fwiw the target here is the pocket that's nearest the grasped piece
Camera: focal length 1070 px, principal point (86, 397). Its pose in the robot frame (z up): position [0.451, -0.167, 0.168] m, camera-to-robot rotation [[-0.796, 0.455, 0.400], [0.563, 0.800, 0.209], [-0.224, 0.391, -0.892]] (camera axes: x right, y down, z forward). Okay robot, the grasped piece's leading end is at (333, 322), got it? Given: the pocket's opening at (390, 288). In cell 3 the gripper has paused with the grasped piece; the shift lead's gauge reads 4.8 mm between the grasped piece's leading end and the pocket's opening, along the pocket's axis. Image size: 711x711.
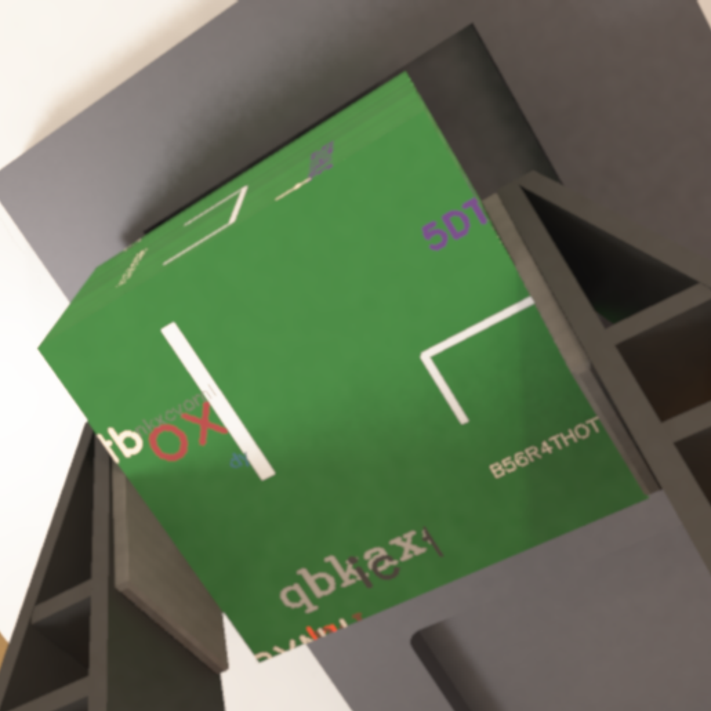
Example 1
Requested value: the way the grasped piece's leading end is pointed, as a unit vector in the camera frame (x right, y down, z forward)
[0.21, -0.39, 0.90]
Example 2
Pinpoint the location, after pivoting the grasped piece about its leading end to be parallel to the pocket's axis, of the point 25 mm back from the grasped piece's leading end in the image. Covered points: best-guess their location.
(328, 407)
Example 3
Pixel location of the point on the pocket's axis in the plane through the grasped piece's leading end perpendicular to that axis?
(391, 301)
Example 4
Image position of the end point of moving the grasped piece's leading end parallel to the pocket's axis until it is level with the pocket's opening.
(334, 309)
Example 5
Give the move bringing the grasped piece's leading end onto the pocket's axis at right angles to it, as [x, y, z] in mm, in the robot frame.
[-6.9, 1.1, 0.0]
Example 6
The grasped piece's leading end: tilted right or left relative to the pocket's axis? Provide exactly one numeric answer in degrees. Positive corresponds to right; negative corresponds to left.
-1
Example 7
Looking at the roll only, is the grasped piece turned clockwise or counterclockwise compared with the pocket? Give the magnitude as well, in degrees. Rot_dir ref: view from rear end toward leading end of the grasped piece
0°
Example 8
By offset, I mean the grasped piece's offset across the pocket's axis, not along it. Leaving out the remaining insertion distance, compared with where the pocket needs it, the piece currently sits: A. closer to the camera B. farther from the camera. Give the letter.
B
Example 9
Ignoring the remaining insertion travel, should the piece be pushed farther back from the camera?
No.
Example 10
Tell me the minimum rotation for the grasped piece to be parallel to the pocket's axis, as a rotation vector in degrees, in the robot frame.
[0, 1, 0]
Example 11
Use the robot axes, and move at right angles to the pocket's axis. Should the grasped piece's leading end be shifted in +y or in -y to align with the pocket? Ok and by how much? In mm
+y, 1.1 mm
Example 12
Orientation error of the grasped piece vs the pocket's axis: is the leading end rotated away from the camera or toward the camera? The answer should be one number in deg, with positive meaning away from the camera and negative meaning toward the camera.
0
